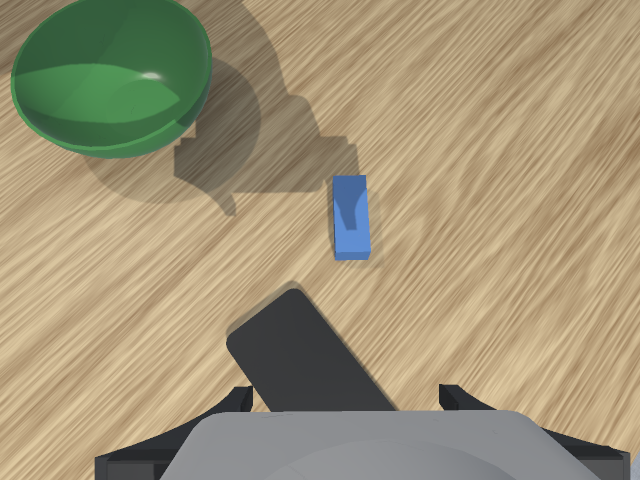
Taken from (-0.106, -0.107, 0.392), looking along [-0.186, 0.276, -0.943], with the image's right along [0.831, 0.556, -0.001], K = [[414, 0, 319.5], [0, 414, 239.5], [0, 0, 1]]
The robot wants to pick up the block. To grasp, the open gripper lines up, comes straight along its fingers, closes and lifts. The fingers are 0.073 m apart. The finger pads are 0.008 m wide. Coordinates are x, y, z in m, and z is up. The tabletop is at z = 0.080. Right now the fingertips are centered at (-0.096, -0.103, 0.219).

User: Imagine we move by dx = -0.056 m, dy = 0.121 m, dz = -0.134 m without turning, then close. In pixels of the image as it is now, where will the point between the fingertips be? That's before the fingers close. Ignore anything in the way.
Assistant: (358, 216)

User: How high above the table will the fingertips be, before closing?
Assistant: 0.005 m

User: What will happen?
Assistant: It's held firmly, and lifts cleanly.

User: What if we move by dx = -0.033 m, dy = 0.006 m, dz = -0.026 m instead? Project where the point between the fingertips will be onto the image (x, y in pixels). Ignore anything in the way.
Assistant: (290, 341)

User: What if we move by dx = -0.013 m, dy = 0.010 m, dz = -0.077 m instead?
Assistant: (329, 363)

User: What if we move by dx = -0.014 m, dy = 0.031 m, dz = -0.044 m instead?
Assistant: (349, 324)

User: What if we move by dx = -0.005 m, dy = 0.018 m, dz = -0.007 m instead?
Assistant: (357, 348)

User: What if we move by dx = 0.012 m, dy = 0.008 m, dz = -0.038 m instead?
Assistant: (371, 393)

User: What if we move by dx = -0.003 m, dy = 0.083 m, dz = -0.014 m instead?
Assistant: (430, 237)

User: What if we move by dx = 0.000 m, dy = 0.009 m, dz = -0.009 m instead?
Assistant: (356, 375)

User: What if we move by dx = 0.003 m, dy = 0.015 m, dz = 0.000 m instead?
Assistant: (373, 366)
